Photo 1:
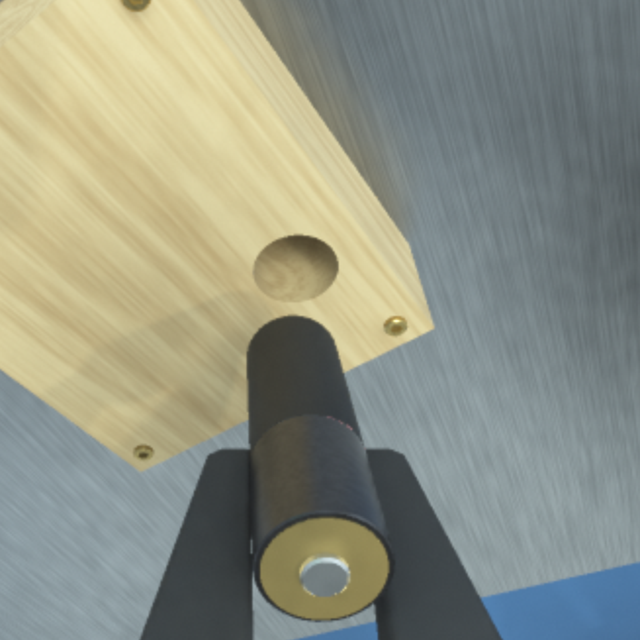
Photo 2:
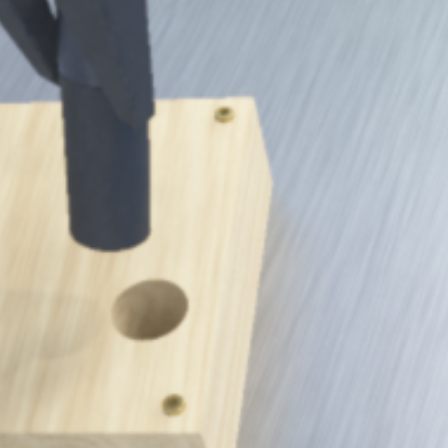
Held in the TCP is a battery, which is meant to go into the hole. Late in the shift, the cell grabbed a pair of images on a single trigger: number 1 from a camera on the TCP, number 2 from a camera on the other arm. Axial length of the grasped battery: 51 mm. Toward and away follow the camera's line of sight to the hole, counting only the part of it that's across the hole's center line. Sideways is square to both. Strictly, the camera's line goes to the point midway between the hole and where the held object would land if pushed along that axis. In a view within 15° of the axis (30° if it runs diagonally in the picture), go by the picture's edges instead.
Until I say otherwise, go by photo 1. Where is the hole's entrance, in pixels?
[295, 270]
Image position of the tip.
[291, 356]
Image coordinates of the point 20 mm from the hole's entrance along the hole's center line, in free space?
[306, 349]
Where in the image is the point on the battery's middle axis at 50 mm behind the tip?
[324, 570]
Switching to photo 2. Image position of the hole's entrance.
[149, 309]
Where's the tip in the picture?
[110, 231]
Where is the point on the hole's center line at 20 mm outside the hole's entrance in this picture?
[122, 239]
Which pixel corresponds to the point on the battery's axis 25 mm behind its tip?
[105, 102]
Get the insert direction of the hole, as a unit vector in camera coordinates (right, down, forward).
[0.07, 0.56, 0.83]
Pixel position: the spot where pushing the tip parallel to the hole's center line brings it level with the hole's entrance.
[139, 305]
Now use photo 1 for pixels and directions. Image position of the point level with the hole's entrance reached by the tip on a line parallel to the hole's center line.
[282, 272]
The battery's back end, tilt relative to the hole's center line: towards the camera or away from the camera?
Towards
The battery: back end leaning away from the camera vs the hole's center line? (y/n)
No
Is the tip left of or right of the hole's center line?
Left
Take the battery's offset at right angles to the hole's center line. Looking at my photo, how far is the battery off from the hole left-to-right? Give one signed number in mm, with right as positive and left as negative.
-2 mm
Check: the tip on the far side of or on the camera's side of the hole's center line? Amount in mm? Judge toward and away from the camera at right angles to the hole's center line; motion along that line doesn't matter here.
0 mm
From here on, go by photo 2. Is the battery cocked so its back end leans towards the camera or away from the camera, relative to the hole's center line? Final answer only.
Away
